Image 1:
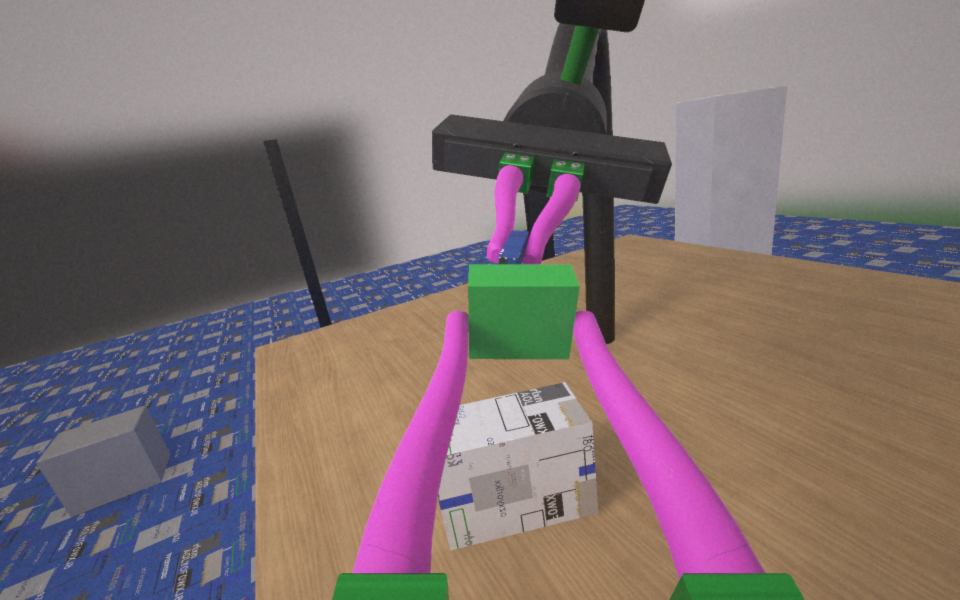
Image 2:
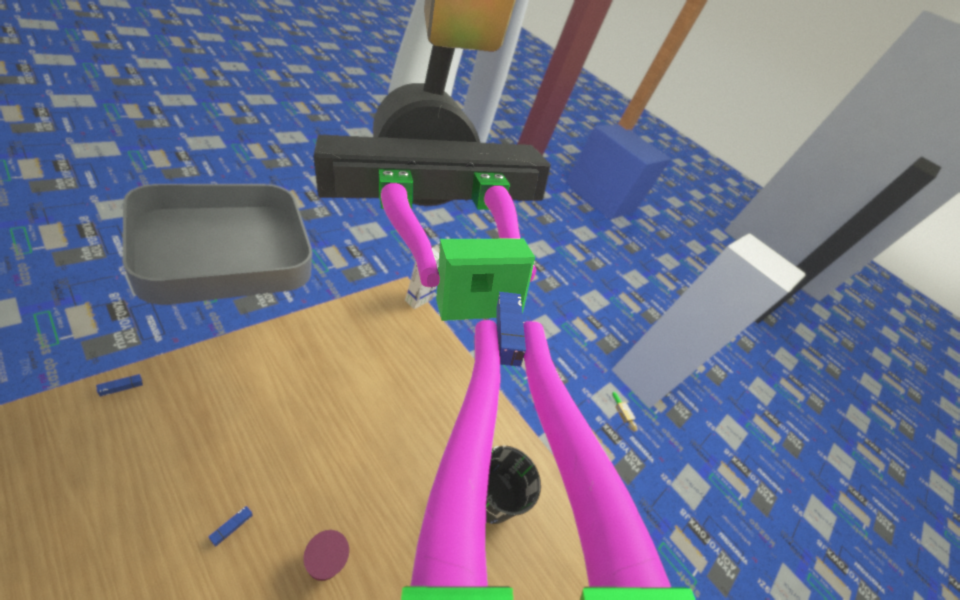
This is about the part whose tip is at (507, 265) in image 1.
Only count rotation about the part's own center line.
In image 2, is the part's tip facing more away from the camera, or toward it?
Away

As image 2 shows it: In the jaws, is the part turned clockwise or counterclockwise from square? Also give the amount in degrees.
6° clockwise

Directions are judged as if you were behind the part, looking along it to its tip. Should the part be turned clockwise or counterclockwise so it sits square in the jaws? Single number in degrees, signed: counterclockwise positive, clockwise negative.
6
